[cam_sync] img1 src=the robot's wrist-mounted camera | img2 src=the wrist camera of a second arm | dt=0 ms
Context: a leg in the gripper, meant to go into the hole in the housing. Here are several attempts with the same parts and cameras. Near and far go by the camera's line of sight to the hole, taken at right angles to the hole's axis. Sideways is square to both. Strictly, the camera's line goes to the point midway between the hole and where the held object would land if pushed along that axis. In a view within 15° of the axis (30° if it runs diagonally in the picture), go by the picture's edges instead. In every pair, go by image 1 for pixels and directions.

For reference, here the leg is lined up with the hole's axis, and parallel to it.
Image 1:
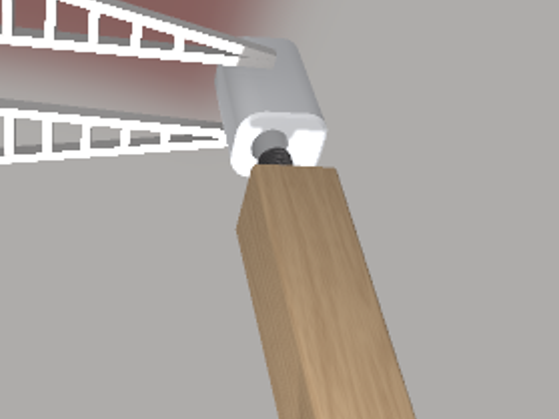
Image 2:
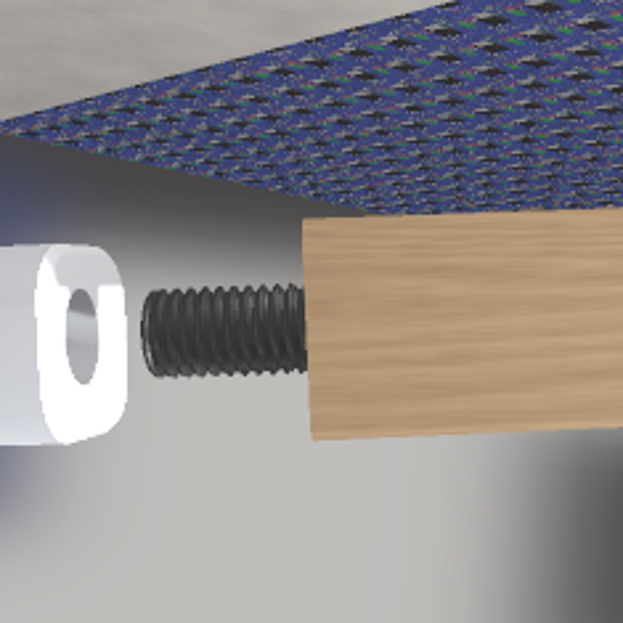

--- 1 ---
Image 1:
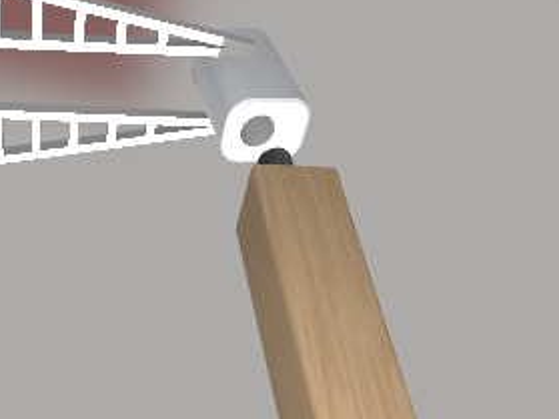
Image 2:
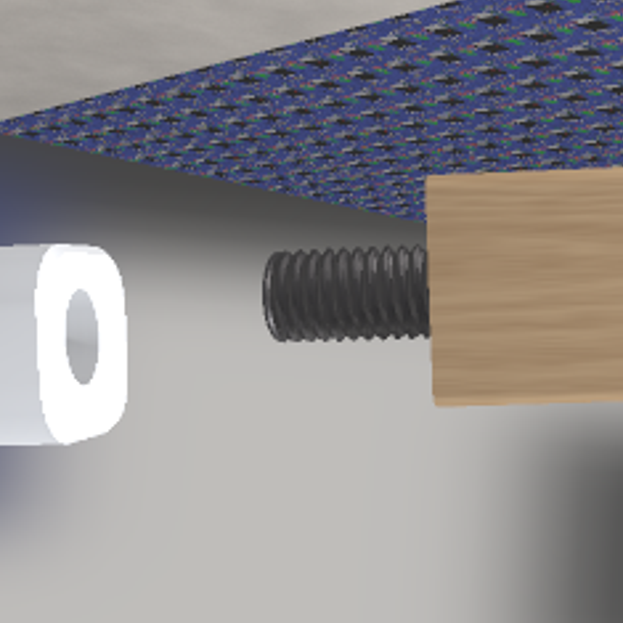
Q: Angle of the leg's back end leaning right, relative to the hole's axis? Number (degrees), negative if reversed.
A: -6
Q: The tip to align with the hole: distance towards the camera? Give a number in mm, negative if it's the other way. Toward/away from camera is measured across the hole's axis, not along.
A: -3.9

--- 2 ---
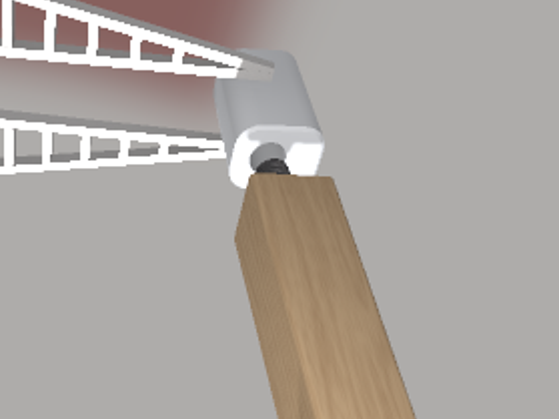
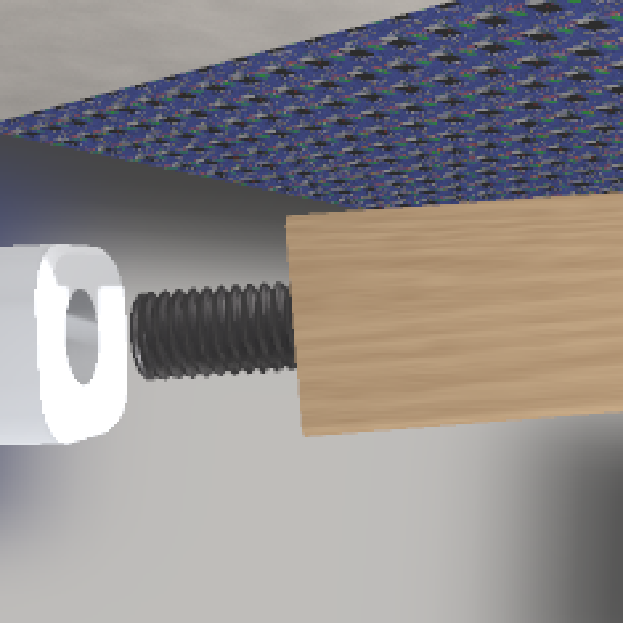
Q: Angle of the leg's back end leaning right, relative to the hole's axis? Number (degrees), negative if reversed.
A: +1
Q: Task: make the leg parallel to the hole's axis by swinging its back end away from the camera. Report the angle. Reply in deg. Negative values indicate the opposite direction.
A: +2
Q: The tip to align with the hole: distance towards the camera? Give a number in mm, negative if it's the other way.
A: +0.3
